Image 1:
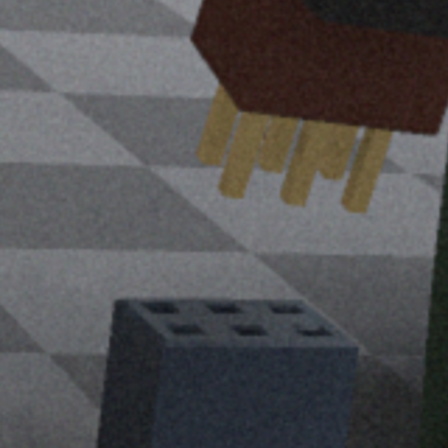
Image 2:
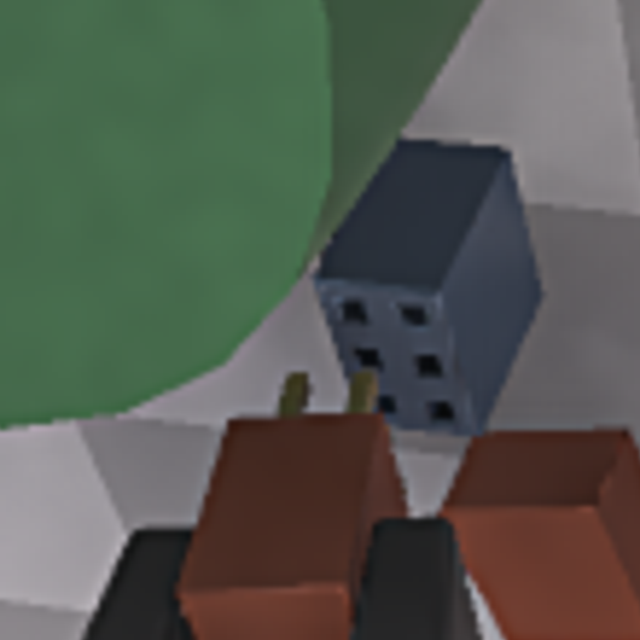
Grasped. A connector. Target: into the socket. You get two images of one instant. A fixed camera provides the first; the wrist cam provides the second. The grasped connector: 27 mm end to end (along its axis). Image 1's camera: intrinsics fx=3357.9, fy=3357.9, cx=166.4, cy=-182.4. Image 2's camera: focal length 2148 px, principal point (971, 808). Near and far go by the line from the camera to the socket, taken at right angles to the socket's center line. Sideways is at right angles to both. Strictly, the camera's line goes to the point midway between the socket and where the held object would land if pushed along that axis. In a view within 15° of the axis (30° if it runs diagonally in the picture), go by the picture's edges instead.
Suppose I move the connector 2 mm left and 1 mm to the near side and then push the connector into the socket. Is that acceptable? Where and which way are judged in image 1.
No. Swing the connector's tail end 10 degrees left and 10 degrees to the far side, pivoting on its leading end. Then make that move, and guide it straight in.

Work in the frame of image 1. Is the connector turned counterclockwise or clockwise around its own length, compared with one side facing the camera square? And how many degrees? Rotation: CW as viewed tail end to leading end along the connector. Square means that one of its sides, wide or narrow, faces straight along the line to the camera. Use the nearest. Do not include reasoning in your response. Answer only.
counterclockwise, 28 degrees
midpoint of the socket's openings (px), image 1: (236, 319)
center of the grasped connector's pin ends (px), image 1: (280, 183)
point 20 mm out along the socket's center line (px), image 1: (269, 59)
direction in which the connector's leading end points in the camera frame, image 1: [-0.28, 0.91, 0.31]
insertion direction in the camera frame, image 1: [-0.12, 0.98, 0.15]
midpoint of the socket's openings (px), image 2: (397, 363)
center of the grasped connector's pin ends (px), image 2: (347, 433)
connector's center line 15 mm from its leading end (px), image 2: (317, 561)
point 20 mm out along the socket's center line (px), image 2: (310, 539)
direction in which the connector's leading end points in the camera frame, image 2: [-0.05, -0.74, 0.67]
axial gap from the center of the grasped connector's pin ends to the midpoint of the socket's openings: 11 mm
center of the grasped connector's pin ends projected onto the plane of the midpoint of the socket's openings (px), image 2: (393, 343)
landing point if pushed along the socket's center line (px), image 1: (262, 319)

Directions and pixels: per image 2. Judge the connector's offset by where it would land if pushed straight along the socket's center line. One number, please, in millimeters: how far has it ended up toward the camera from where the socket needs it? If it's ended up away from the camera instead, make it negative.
+2 mm
